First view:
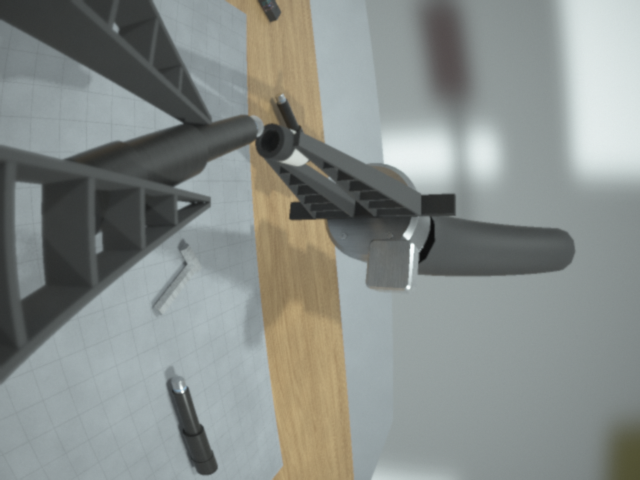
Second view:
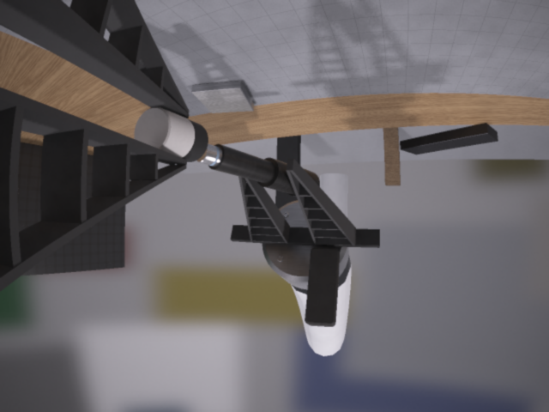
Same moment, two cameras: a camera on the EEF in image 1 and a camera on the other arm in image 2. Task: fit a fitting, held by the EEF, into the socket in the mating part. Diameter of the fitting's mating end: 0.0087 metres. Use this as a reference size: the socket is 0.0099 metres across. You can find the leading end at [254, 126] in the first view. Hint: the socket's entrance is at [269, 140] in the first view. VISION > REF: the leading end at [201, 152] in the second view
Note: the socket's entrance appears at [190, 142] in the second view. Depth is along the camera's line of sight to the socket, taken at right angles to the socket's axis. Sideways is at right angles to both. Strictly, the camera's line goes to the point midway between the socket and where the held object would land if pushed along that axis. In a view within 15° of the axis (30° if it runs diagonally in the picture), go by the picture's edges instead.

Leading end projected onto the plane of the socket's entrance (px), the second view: [184, 147]
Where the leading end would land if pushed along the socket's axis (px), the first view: [273, 133]
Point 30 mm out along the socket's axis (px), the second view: [225, 153]
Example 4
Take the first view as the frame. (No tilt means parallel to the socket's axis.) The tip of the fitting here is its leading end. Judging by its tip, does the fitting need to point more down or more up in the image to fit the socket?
down
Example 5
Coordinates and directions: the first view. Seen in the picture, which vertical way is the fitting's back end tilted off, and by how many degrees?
Down, 18°
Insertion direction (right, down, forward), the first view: [0.47, -0.05, 0.88]
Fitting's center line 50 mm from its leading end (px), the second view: [276, 175]
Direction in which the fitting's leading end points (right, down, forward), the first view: [0.30, -0.44, 0.85]
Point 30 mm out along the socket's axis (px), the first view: [219, 125]
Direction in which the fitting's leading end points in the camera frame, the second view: [-0.63, -0.12, -0.77]
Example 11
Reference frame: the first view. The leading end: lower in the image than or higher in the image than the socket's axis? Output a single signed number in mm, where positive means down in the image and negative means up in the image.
-4
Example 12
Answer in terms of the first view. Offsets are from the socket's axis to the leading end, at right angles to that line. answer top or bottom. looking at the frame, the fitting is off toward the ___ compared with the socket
top
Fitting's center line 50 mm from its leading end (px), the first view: [169, 157]
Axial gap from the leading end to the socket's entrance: 13 mm
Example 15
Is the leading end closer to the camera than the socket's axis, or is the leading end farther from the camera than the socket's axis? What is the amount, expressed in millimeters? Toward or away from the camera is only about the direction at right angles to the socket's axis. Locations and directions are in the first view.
Closer, 1 mm
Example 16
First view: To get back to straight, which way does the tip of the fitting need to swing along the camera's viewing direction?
Toward the camera
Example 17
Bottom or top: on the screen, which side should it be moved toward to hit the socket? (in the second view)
top
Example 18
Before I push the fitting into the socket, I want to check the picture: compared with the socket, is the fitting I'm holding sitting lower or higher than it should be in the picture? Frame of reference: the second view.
lower
